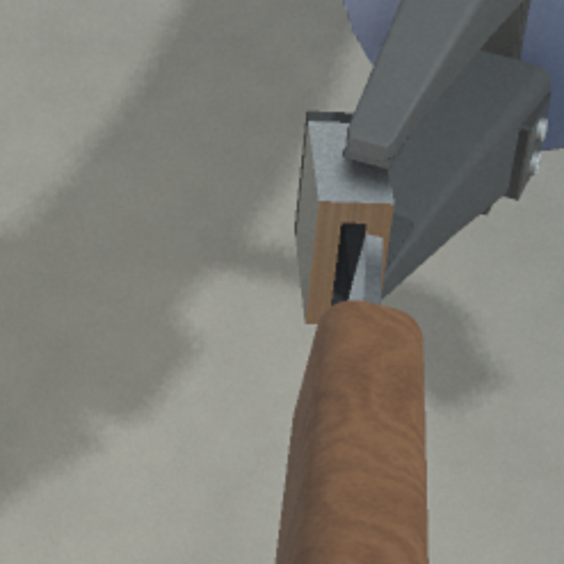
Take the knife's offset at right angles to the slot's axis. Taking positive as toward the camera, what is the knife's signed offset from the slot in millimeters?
+9.8 mm

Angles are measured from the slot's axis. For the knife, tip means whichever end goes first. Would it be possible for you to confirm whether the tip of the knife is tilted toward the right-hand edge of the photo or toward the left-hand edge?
It is tilted toward the right-hand edge.

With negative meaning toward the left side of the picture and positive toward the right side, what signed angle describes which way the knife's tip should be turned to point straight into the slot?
-5°

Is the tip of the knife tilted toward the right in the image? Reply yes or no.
yes

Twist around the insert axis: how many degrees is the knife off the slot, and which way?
8°, clockwise

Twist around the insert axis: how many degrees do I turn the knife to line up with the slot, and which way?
8°, counterclockwise

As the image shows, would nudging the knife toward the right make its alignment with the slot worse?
Yes

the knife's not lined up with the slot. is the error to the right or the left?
to the right

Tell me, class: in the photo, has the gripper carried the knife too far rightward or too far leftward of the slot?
It has carried it too far rightward.

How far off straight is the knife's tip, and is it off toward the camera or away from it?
13°, away from the camera

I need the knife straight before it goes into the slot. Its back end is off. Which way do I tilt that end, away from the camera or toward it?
Away from the camera.
